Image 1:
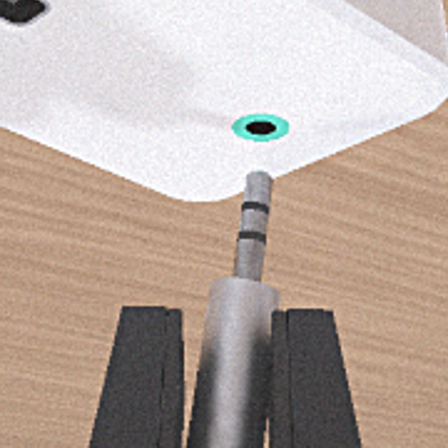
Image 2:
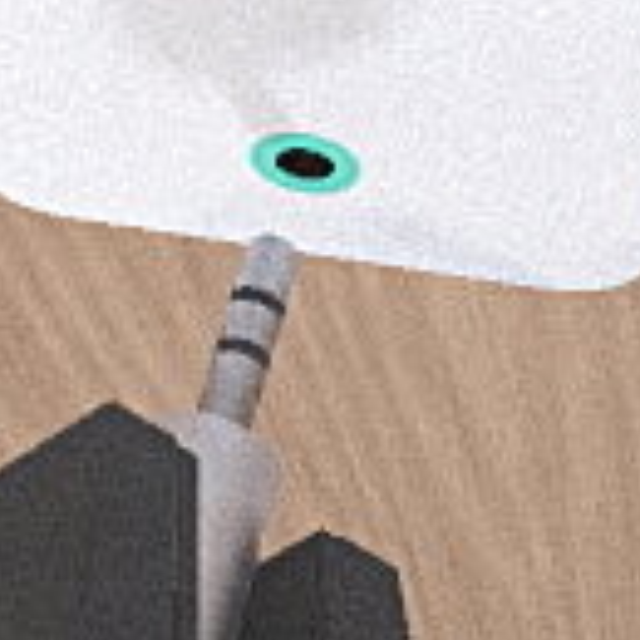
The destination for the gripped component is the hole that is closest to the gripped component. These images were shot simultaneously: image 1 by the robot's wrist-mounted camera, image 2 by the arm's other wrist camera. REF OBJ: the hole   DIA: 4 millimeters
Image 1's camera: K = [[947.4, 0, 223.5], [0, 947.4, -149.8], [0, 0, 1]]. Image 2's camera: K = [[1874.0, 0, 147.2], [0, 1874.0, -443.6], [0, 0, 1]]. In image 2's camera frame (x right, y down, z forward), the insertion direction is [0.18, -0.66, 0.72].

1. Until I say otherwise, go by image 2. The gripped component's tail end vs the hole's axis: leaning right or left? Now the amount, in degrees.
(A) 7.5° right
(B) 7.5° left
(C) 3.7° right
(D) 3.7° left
B
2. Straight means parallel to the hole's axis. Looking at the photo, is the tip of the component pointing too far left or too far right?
It's pointing too far right.
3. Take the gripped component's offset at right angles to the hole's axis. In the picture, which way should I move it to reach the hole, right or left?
right
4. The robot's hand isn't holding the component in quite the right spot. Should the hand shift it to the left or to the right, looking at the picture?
It should shift it to the right.
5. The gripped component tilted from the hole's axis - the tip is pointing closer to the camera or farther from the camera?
farther
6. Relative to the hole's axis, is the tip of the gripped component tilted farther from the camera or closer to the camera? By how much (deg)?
farther, 3.3°
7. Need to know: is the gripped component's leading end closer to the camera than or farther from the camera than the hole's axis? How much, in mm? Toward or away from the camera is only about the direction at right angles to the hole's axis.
farther, 1 mm
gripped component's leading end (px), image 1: (260, 174)
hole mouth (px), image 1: (260, 127)
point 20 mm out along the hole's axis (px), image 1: (262, 289)
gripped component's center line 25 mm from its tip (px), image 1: (231, 395)
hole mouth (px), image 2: (304, 163)
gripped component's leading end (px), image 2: (275, 245)
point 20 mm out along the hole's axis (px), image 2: (263, 467)
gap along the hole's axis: 6 mm
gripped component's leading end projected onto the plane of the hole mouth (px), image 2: (286, 169)
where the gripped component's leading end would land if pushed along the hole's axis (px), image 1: (259, 133)
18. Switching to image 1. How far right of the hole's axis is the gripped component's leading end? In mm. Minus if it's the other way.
0
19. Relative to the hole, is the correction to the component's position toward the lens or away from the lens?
Toward the lens
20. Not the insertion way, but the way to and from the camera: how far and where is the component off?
2 mm too far from the camera
